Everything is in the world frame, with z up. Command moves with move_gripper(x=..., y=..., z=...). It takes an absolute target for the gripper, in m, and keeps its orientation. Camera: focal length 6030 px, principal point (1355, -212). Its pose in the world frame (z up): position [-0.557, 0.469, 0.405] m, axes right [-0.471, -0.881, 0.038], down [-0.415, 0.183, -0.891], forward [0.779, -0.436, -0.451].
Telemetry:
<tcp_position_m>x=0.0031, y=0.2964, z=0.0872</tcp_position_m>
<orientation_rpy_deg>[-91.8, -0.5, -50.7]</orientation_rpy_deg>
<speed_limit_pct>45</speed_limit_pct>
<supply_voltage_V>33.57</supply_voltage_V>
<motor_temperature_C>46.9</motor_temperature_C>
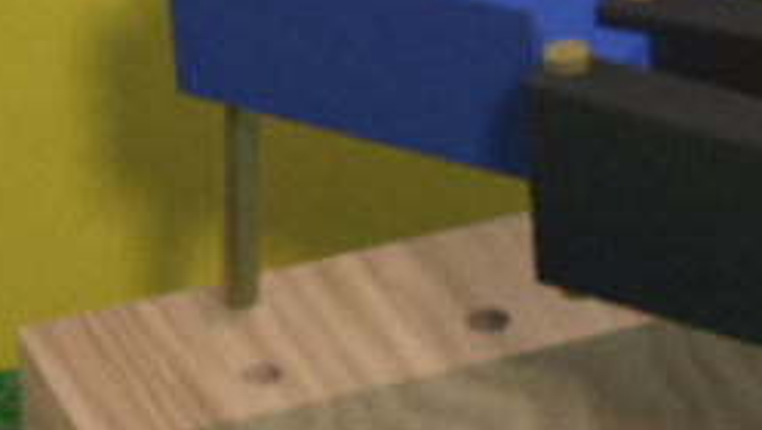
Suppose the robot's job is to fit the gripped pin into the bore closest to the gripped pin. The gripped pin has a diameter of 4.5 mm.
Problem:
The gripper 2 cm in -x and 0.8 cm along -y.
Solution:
move_gripper(x=-0.0169, y=0.2884, z=0.0872)
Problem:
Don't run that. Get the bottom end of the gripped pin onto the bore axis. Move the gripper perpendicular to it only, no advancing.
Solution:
move_gripper(x=0.0011, y=0.2949, z=0.0872)
